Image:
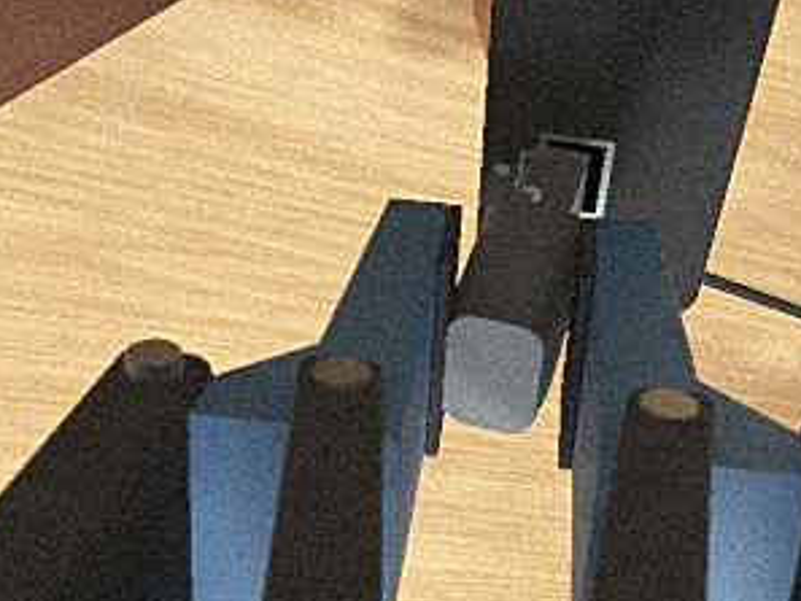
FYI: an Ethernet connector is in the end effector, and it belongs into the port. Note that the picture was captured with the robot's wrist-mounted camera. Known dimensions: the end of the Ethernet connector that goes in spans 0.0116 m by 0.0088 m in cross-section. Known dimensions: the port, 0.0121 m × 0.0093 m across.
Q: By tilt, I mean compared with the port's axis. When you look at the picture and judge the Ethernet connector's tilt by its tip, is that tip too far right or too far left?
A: The tip is too far right.
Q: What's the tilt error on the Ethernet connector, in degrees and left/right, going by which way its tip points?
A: 6.0° right
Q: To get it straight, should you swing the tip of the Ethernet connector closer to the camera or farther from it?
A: closer
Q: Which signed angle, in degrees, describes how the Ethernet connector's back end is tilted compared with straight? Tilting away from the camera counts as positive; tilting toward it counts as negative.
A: -12.6°
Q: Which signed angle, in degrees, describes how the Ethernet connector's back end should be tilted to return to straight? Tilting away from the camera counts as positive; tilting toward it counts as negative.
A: +12.6°
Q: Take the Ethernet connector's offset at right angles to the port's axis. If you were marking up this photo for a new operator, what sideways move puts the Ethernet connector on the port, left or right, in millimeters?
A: Right, 2 mm
